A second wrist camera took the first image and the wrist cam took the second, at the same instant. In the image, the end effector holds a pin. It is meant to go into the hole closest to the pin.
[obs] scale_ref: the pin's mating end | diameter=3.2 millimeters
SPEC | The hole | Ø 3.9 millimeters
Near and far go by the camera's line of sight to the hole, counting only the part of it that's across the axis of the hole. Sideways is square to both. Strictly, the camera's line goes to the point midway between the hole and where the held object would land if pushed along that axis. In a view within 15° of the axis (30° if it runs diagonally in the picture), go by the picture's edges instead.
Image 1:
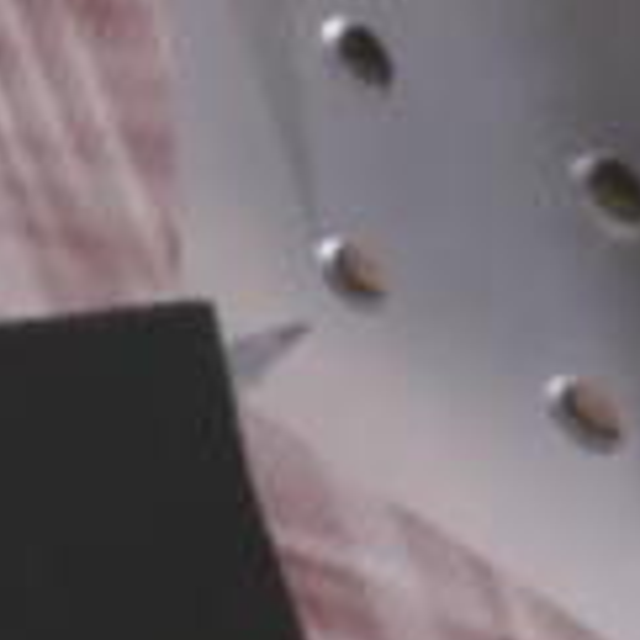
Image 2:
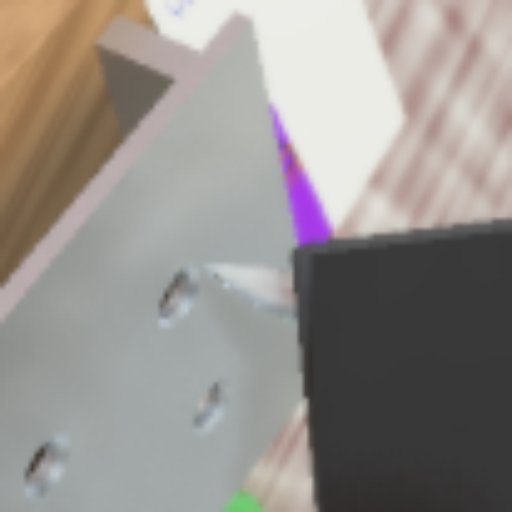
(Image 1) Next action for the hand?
Swing the pin's back end 7 degrees down in the image, pivoting on its leading end. Shift the pin 0.5 mm up in the image and 3.8 mm toward the camera. Then slide it straight in.
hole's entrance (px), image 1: x=351, y=276
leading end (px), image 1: x=308, y=324
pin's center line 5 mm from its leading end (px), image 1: x=243, y=363
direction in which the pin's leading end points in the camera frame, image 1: [0.81, -0.46, 0.37]
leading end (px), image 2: x=205, y=266
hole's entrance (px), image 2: x=179, y=297
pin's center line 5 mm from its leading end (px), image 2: x=267, y=289
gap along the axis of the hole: 2.0 mm
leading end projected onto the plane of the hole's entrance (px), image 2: x=183, y=255
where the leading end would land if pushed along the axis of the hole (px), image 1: x=330, y=306
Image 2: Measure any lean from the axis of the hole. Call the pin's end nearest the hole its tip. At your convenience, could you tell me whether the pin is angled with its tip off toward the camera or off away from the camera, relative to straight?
Toward
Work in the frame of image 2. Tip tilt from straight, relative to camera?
5° toward the camera.
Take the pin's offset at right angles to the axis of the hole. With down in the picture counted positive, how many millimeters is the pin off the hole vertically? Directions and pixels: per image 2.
-2.9 mm
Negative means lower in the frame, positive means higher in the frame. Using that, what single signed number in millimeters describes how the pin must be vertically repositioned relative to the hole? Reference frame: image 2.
-2.9 mm
